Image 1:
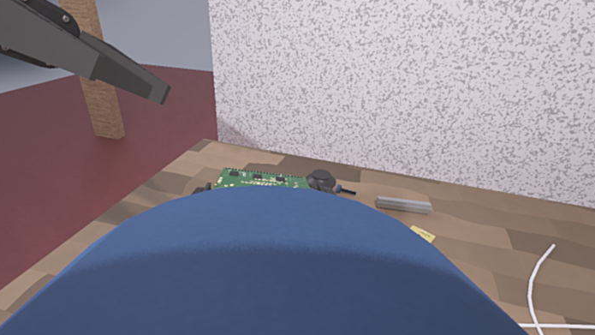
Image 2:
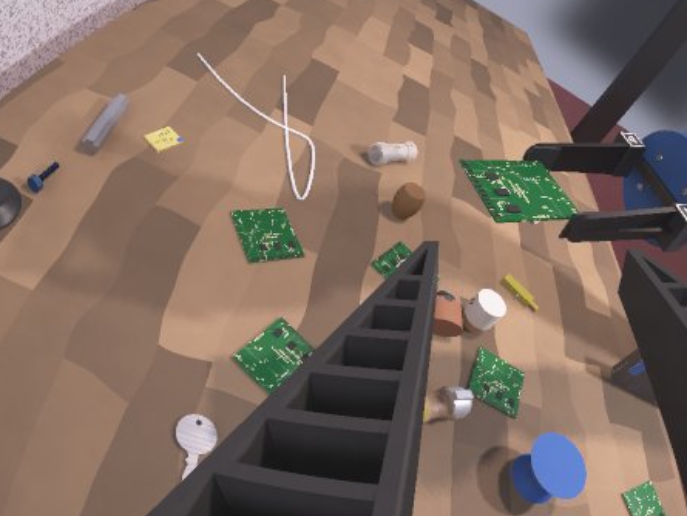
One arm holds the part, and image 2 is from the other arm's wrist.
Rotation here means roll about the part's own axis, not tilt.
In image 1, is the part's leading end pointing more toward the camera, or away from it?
away

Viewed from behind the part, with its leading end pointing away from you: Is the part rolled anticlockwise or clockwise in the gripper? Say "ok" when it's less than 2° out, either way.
clockwise

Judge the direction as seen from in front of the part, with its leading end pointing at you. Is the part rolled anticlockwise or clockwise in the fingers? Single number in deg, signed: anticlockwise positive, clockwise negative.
7
